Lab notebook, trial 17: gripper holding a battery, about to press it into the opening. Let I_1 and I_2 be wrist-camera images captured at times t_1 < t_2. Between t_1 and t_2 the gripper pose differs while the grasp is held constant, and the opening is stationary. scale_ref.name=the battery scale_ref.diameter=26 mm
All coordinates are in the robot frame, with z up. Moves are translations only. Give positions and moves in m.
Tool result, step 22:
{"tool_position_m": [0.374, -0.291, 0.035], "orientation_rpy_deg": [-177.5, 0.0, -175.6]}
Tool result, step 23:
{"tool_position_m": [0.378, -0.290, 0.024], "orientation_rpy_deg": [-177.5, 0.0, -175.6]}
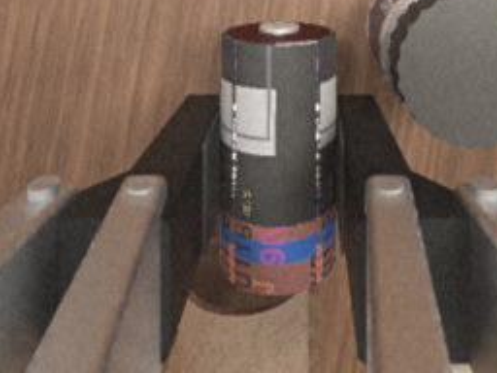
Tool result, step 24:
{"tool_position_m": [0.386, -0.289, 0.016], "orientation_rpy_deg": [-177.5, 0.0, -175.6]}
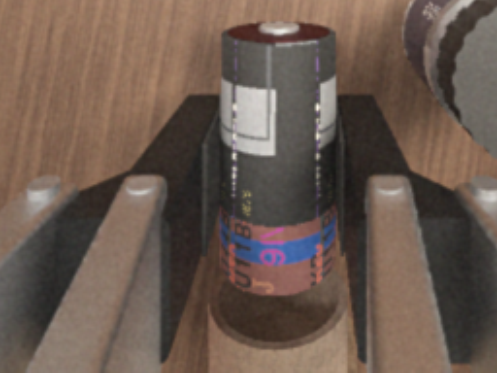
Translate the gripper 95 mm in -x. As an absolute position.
[0.291, -0.289, 0.016]
